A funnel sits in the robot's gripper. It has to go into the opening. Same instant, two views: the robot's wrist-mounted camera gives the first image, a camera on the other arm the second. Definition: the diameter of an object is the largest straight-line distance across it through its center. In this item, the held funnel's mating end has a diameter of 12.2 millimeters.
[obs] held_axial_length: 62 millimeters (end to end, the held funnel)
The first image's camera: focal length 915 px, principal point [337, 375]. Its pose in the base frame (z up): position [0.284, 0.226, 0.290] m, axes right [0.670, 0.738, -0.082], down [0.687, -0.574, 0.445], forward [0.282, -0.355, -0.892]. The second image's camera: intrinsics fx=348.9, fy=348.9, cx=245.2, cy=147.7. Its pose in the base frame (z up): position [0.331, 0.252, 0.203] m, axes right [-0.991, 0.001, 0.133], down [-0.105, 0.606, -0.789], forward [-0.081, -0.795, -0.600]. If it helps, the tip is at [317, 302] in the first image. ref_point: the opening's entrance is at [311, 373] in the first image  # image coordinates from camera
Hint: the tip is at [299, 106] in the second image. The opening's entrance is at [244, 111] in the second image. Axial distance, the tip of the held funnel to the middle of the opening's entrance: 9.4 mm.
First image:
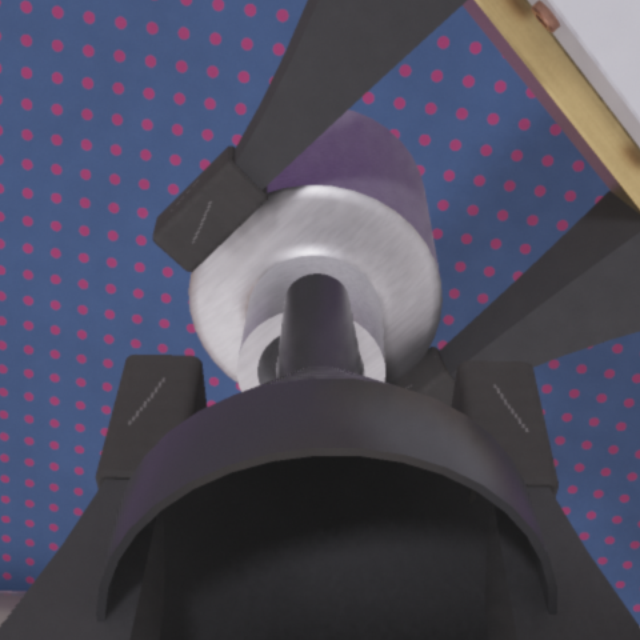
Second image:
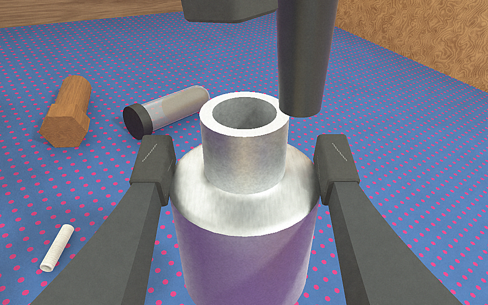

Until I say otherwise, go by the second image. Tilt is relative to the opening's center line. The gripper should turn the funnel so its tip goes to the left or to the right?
So the tip goes to the left.
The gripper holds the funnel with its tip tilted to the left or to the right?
The tip is tilted to the right.
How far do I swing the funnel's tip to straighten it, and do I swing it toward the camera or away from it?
2°, toward the camera
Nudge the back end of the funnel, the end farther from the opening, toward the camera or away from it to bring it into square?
Away from it
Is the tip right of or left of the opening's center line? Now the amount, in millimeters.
right, 14 mm
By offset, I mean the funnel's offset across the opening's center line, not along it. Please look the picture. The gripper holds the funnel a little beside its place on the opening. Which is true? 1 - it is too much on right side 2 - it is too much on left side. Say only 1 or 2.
1
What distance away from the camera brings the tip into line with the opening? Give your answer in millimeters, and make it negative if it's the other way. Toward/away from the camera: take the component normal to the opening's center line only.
13
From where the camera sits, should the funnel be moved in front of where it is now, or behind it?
behind
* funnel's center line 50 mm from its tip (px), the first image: [325, 536]
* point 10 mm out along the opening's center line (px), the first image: [308, 408]
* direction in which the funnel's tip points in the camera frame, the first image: [-0.04, -0.55, 0.83]
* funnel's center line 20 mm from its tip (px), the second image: [305, 18]
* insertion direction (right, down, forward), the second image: [0.00, 0.81, 0.58]
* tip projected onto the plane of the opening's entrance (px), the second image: [296, 139]
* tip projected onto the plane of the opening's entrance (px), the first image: [318, 273]
